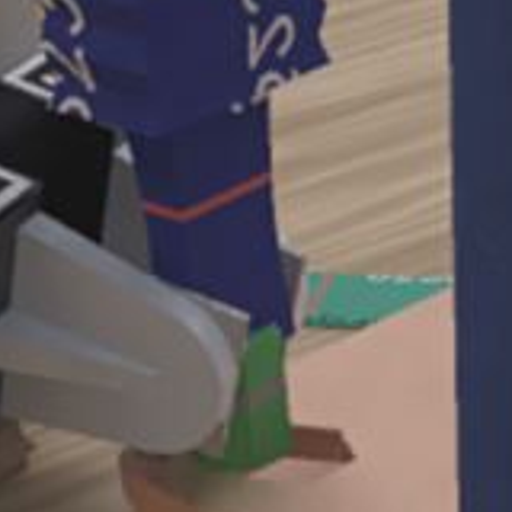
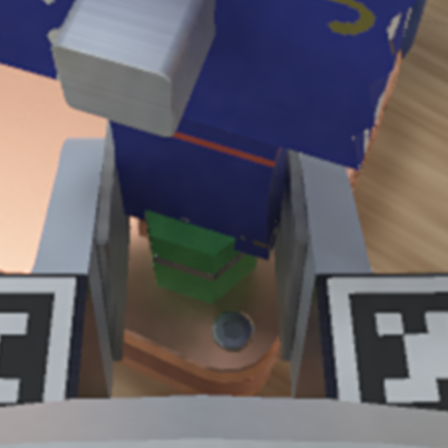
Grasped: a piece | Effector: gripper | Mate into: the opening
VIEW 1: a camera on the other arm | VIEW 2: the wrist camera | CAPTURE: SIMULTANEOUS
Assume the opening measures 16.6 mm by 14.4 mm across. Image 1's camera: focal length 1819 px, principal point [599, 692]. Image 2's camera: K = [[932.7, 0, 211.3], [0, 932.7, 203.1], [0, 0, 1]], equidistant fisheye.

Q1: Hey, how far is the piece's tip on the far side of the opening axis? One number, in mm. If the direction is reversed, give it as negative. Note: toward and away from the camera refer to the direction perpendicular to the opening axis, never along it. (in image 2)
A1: -7
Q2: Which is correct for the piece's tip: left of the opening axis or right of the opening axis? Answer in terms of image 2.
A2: right
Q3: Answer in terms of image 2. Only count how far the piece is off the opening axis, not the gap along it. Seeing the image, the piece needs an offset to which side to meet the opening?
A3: The left
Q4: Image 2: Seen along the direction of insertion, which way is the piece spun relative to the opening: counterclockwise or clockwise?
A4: It's spun counterclockwise.
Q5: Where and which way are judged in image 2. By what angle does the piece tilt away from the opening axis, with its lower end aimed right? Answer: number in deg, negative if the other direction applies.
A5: 0.0
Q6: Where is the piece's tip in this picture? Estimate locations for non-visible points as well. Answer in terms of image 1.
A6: [240, 447]
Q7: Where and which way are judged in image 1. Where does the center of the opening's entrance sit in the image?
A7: [294, 452]
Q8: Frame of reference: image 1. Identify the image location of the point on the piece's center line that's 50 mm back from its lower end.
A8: [193, 69]
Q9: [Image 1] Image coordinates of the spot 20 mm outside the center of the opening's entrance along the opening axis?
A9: [280, 313]
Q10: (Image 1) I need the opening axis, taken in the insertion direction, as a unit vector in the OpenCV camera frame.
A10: [-0.01, 0.79, 0.61]
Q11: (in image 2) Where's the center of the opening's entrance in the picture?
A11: [194, 199]
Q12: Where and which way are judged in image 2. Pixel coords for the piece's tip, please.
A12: [201, 252]
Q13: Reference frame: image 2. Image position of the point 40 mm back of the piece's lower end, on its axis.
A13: [201, 82]
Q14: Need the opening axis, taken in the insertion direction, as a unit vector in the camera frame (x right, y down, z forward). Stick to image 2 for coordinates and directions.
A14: [-0.01, 0.41, 0.91]
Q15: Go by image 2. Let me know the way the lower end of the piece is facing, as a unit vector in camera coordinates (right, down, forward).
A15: [-0.01, 0.41, 0.91]
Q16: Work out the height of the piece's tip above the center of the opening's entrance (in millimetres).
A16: 0 mm
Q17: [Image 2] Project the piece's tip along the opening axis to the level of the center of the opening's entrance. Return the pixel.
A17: [201, 252]
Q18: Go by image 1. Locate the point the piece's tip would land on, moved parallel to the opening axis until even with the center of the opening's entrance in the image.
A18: [240, 448]
